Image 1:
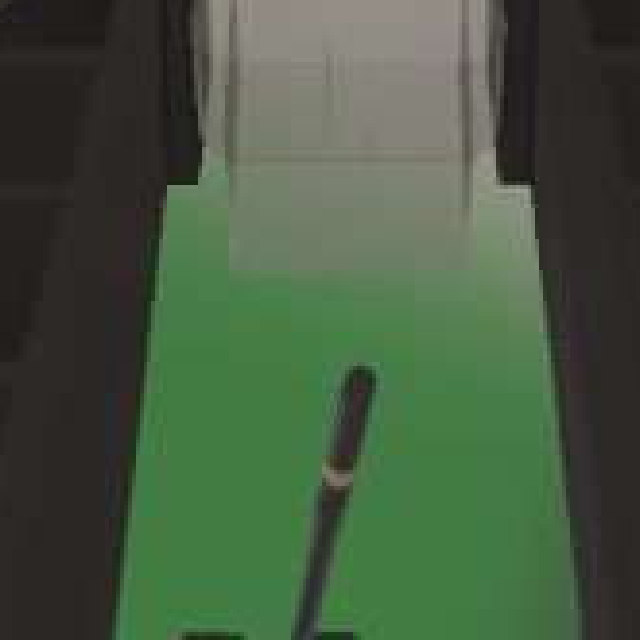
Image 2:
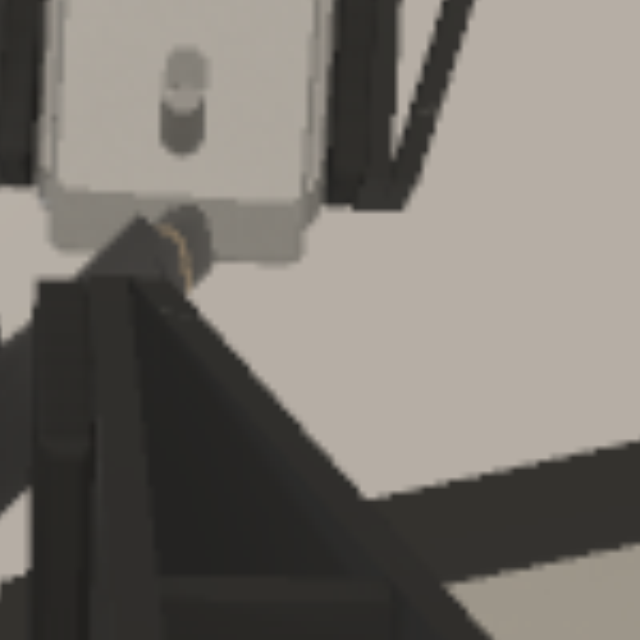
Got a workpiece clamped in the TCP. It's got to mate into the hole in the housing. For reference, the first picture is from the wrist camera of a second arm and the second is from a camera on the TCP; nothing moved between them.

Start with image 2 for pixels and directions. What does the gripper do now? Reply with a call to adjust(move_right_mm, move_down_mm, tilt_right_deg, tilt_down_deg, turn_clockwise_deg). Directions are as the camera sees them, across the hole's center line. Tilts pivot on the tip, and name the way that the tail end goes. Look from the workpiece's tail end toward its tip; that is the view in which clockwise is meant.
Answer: adjust(-0.8, -0.8, 8, 5, 16)
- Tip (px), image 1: (359, 386)
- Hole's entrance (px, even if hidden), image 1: (348, 175)
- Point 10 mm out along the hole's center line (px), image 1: (348, 264)
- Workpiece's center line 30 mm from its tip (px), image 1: (308, 612)
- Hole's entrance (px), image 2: (182, 121)
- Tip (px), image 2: (189, 240)
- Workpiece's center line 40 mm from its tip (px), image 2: (50, 381)
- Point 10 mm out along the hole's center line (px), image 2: (179, 157)
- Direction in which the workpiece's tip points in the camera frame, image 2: [0.19, -0.11, 0.97]
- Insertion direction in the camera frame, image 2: [0.06, -0.20, 0.98]
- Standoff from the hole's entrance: 26.4 mm
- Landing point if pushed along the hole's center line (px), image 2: (195, 134)
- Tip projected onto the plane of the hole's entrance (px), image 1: (360, 166)
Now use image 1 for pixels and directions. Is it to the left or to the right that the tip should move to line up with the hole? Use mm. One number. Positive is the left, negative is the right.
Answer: 0.8
